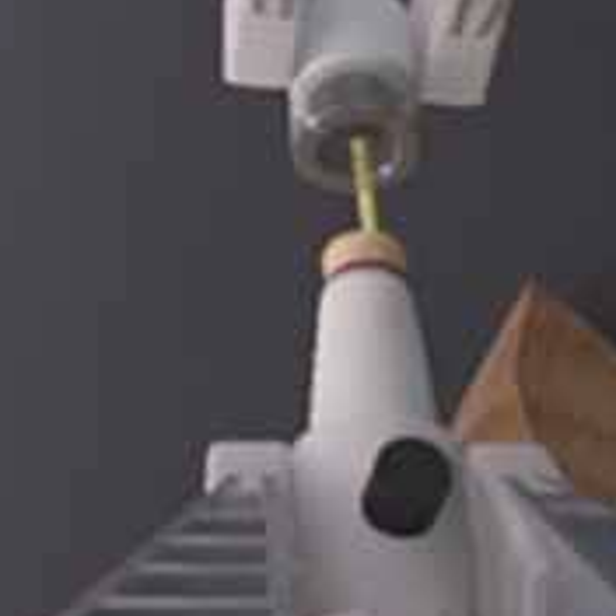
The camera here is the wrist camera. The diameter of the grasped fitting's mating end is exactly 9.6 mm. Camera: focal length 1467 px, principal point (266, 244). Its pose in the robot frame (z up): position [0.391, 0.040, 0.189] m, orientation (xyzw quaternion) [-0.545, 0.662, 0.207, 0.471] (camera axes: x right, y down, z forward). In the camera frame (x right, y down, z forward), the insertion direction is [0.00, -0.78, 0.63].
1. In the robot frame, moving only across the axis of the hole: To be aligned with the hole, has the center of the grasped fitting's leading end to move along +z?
yes
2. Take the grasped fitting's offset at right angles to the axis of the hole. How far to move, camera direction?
2.4 mm toward the camera.
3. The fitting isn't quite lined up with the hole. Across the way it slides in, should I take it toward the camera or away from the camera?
toward
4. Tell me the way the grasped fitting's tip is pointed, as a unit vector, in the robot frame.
[0.96, 0.25, -0.10]
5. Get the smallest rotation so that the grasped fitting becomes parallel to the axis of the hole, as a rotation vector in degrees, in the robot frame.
[0, 0, 0]
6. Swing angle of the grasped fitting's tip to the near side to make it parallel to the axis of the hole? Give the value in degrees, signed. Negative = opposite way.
0
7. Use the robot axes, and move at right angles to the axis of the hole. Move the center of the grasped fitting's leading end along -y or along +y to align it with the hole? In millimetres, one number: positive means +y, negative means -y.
-1.7
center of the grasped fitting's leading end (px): (364, 255)
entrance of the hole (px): (357, 152)
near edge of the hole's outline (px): (355, 124)
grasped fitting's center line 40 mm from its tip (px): (382, 561)
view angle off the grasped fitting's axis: 52 degrees
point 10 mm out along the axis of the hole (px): (360, 213)
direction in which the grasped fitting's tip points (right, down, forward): [0.00, -0.78, 0.63]
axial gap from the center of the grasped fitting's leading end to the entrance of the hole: 14.5 mm
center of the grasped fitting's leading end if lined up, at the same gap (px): (362, 242)
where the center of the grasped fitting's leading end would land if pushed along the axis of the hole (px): (358, 164)
